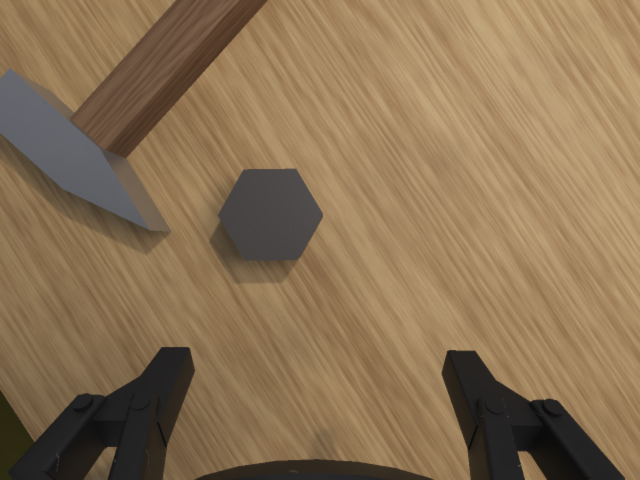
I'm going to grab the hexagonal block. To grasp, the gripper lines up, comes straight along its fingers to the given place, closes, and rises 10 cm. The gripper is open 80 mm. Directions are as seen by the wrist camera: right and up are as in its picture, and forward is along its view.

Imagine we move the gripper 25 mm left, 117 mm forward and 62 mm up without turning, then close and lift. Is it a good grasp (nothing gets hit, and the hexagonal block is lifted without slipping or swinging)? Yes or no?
Yes

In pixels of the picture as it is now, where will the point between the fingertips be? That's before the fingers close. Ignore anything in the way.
[279, 202]

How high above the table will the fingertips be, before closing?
8 mm
